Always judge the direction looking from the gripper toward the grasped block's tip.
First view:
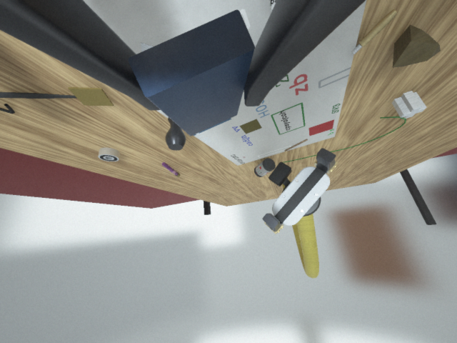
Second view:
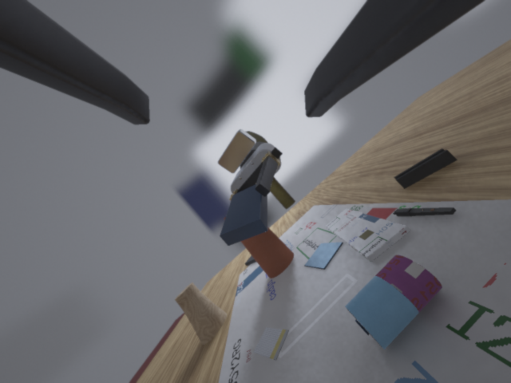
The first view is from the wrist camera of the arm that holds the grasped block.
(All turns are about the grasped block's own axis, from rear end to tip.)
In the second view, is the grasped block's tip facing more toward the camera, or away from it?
Toward

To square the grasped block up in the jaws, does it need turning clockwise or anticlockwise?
Clockwise
